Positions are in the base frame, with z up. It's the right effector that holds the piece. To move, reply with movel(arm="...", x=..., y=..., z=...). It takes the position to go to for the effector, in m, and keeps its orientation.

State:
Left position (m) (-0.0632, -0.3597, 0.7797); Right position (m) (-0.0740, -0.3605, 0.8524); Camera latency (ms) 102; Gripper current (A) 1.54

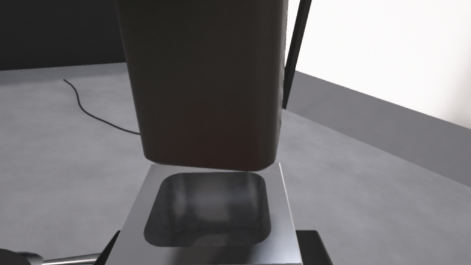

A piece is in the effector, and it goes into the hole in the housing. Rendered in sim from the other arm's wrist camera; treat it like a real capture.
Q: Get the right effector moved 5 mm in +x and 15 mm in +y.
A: movel(arm="right", x=-0.0690, y=-0.3455, z=0.8524)
